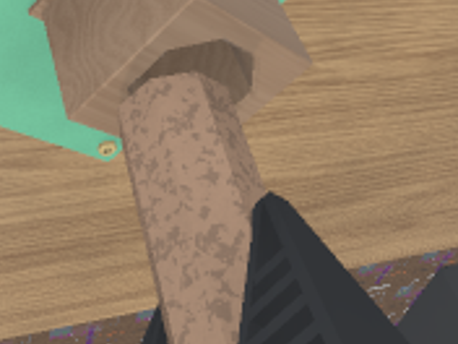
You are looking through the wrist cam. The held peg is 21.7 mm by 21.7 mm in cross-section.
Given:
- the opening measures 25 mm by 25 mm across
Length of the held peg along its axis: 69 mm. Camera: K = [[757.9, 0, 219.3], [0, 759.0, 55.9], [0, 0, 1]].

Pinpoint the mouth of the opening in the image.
[195, 91]
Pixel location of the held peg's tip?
[173, 112]
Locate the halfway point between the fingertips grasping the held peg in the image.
[219, 254]
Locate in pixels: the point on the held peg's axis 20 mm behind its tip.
[198, 195]
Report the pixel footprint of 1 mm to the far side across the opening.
3.1
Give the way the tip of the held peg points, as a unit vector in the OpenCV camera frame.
[-0.27, -0.70, 0.66]
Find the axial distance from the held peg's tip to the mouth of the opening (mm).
2.4
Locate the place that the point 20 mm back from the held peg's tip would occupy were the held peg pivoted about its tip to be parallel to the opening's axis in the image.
[203, 194]
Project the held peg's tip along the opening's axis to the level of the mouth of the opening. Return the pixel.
[169, 103]
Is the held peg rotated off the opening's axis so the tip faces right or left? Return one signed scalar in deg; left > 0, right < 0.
-2
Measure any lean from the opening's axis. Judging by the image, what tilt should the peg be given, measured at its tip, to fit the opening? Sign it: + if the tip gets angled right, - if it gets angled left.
-2°
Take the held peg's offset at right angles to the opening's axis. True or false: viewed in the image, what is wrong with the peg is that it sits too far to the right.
False
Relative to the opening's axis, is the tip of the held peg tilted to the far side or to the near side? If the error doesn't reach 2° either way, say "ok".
ok
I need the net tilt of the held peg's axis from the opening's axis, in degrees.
2
